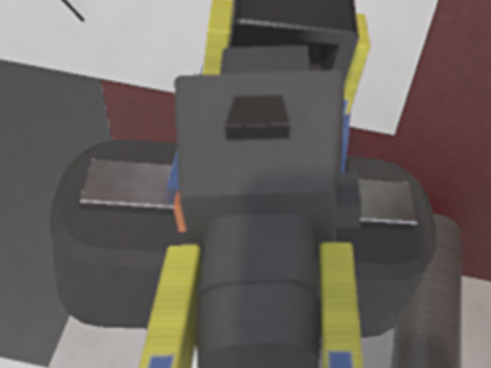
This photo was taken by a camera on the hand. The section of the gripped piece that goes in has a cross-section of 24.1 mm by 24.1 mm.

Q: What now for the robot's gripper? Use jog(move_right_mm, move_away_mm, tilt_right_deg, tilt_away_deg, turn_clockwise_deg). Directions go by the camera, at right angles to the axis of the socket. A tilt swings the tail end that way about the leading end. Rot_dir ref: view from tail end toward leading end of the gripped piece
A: jog(6.1, 1.2, -1, 2, 10)
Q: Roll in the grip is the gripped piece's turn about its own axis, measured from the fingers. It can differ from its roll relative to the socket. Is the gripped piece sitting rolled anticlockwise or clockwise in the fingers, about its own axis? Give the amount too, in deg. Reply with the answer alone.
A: 0°
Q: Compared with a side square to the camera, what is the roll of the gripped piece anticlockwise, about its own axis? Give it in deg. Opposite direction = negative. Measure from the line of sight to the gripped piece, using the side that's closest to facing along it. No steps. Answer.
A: 4
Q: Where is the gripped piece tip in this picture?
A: (267, 74)
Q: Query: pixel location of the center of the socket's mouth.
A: (287, 70)
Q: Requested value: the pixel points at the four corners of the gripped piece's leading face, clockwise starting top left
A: (224, 47), (305, 45), (306, 99), (231, 101)
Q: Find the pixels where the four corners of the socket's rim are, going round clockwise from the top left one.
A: (249, 35), (339, 44), (322, 101), (239, 93)
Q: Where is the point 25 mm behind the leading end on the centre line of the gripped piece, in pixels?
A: (265, 146)
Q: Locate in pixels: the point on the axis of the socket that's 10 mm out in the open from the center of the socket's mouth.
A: (287, 97)
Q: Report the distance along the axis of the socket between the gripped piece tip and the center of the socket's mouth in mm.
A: 2.8 mm
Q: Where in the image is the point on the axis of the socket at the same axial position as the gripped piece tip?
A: (287, 77)
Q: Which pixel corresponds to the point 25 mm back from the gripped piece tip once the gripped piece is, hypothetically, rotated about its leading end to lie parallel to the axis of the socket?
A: (264, 149)
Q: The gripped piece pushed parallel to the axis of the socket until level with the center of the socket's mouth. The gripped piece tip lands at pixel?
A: (267, 67)
